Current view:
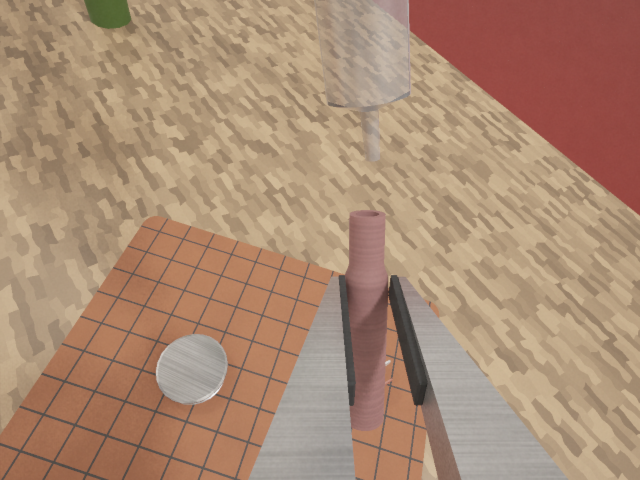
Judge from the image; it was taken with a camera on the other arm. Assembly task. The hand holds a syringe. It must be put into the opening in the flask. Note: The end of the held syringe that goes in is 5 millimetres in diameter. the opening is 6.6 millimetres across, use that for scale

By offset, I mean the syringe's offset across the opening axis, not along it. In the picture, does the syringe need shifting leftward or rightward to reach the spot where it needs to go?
It needs shifting leftward.

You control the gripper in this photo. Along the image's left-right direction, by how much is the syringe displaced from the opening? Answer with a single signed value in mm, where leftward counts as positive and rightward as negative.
-1.1 mm

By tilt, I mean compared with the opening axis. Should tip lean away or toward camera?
toward

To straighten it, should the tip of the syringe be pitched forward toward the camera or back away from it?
The tip should be pitched forward toward the camera.

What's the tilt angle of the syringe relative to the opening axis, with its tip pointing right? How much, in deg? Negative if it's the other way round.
5

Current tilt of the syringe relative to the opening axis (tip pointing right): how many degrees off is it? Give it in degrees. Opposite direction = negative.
5
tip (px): (372, 159)
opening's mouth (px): (367, 213)
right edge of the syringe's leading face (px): (380, 158)
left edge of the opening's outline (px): (355, 213)
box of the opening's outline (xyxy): [355, 211, 379, 216]
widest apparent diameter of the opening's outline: 24 px
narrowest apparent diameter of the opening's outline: 5 px
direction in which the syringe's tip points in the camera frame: [0.14, 0.87, 0.48]
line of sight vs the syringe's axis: 72°
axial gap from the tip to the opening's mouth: 14.9 mm
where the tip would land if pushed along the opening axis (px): (371, 211)
